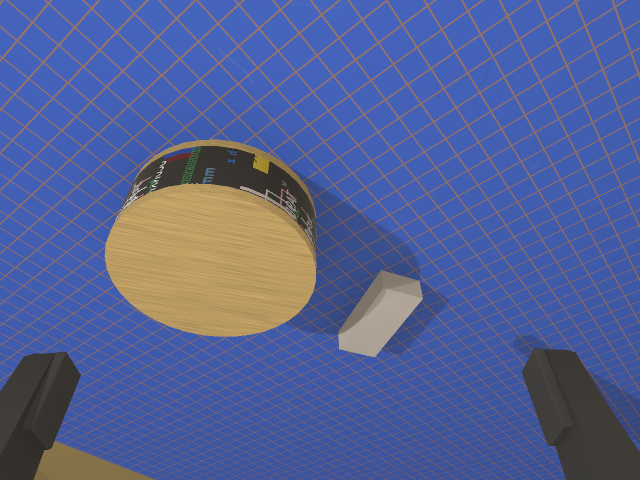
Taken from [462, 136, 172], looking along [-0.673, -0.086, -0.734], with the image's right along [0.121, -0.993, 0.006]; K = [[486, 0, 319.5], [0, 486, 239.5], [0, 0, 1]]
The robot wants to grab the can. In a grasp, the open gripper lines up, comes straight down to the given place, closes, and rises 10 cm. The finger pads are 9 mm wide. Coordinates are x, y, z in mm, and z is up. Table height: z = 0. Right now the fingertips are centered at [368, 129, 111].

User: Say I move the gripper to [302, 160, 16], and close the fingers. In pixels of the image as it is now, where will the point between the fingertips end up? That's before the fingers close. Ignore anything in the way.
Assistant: [222, 258]

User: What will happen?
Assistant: It's held firmly, and lifts cleanly.

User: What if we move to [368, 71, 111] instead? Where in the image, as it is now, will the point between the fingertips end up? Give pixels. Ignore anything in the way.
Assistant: [547, 376]

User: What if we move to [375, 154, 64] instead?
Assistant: [218, 197]

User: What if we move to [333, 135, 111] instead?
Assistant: [266, 432]

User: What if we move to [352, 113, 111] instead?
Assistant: [357, 402]

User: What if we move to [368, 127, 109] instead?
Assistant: [306, 354]

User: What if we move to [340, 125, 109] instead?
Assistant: [305, 416]

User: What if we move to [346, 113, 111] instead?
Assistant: [353, 413]

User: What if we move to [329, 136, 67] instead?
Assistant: [272, 314]
